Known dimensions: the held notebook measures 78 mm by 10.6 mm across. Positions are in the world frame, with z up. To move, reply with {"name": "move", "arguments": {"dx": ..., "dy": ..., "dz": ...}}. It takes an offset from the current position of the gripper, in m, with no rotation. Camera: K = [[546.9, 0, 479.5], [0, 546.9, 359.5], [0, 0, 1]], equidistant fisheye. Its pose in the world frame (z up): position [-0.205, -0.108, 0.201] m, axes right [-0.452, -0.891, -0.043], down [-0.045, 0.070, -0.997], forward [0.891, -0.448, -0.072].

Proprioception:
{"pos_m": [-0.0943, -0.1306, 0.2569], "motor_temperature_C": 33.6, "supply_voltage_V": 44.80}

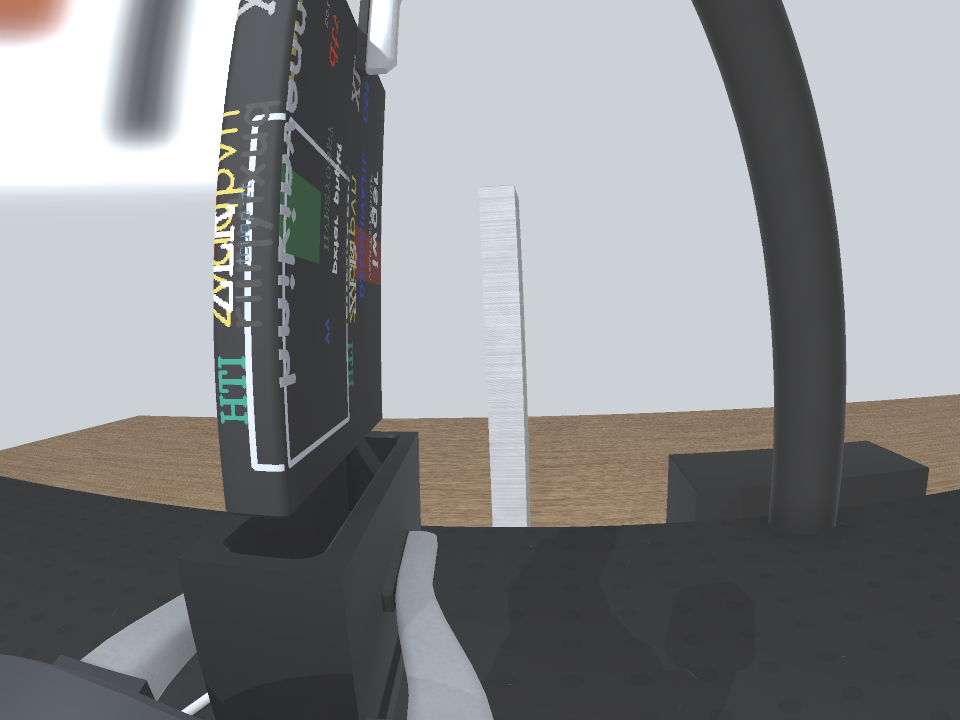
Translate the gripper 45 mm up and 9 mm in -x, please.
{"name": "move", "arguments": {"dx": -0.0090, "dy": 0.0000, "dz": 0.0450}}
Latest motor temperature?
33.6 C
